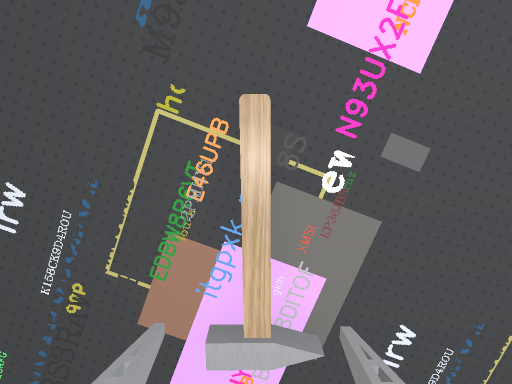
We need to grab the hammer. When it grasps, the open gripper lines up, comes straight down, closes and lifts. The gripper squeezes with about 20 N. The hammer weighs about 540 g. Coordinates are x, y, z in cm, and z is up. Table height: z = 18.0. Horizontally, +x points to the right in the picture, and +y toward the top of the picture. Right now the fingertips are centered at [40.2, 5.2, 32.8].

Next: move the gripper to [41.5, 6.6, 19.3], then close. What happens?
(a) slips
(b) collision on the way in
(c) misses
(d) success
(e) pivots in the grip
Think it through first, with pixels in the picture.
Open fingertips: [226, 216] and [313, 218]
Their height above the table: 1.3 cm
Way in: clear.
The fingers overlap it by 0.8 cm from their tips.
Width at the pads: 2.4 cm
Once gripped, the pads press on it head-on.
Weight: about 540 g
Center of mass: [253, 332], 11.0 cm horizontally from the middle of where it's gripped
That's more twist than the pads can resist.
Answer: e
